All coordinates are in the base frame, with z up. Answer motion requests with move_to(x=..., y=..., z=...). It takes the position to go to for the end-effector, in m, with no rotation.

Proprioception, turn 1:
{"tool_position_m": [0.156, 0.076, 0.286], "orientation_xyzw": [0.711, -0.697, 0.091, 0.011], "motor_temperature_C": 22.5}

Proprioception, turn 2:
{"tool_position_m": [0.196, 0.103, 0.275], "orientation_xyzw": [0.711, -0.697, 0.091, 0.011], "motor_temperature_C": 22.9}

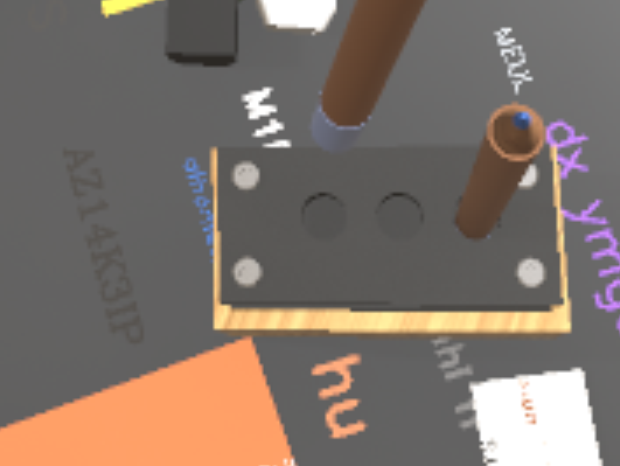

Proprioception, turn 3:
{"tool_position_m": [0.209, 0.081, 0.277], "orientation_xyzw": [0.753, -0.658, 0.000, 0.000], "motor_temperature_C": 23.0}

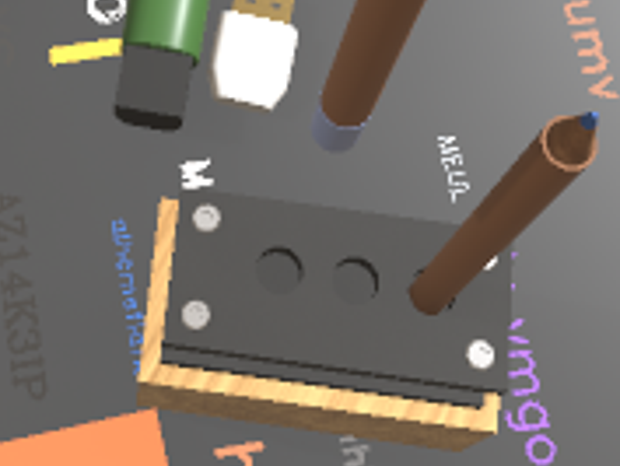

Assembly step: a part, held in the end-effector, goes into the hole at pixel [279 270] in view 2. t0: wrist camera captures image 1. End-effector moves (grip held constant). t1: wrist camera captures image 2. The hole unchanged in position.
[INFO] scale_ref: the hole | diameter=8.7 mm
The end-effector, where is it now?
[0.209, 0.081, 0.277]
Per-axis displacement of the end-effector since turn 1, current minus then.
[0.053, 0.005, -0.009]
